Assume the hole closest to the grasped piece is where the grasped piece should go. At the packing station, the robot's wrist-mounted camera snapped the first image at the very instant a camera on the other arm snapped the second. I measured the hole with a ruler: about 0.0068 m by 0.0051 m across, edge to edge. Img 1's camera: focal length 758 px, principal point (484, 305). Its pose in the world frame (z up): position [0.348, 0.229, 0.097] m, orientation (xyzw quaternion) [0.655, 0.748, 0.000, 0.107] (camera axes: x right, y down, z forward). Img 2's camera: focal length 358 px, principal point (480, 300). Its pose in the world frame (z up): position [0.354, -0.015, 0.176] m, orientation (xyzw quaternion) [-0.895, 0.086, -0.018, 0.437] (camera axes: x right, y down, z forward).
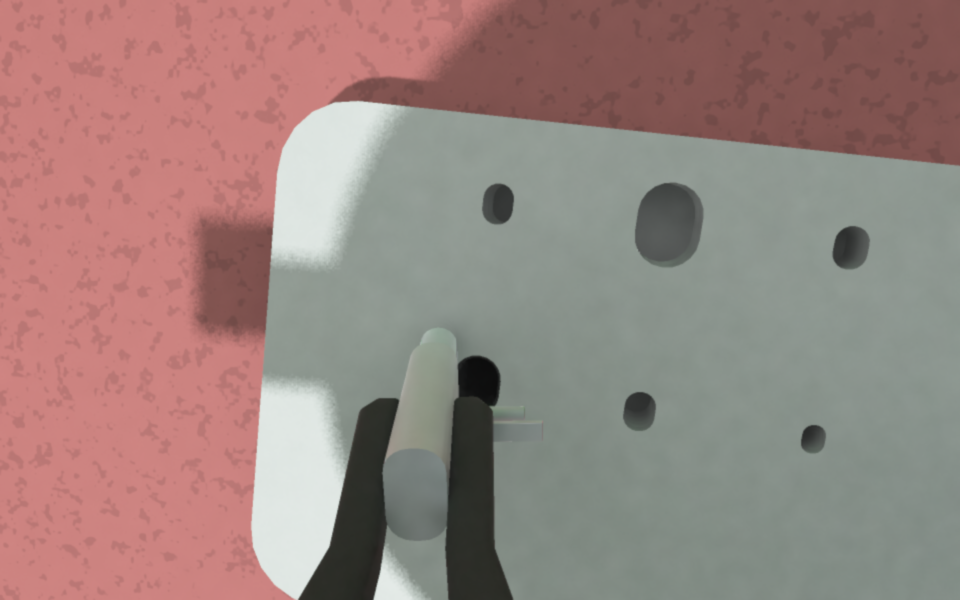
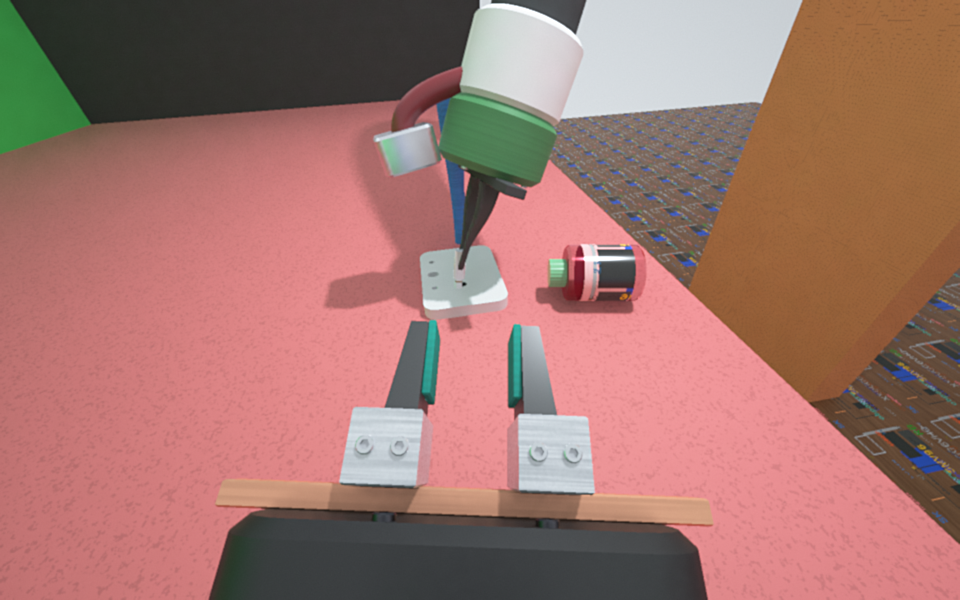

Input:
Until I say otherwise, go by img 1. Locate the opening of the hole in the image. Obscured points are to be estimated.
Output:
(476, 385)
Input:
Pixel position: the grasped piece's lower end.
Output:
(439, 350)
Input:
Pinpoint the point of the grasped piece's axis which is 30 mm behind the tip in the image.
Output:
(416, 492)
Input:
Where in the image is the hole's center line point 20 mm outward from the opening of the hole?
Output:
(439, 437)
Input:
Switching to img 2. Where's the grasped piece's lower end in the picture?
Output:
(458, 287)
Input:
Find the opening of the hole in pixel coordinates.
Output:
(462, 284)
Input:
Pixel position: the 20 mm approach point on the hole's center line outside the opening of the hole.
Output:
(460, 263)
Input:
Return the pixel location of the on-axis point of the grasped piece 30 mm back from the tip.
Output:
(461, 251)
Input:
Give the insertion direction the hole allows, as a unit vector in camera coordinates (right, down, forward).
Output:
[0.04, 0.78, 0.62]
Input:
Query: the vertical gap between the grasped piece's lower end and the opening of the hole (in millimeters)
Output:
0.8 mm
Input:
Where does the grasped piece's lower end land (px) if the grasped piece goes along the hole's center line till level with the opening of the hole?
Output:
(458, 288)
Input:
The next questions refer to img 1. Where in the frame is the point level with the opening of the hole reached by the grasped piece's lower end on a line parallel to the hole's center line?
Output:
(440, 348)
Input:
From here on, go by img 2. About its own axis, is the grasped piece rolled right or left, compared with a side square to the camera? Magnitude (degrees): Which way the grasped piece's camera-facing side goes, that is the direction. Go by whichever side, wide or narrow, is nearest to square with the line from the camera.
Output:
Unclear from this view: somewhere between 19 degrees left and 35 degrees right. A closer look or another angle would help.
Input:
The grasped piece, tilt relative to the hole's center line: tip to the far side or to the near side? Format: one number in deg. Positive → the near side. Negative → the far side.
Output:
11
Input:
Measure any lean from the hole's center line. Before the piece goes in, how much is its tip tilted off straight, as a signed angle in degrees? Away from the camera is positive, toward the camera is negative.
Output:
-11°
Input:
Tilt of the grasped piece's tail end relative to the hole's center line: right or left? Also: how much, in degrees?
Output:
Right, 9 degrees
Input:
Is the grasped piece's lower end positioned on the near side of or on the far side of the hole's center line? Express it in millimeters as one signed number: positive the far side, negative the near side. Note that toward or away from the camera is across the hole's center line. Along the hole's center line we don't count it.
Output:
-5.1
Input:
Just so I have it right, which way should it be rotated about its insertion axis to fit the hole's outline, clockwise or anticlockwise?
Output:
Clockwise
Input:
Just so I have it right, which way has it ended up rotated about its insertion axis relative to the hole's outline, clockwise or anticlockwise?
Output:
Anticlockwise
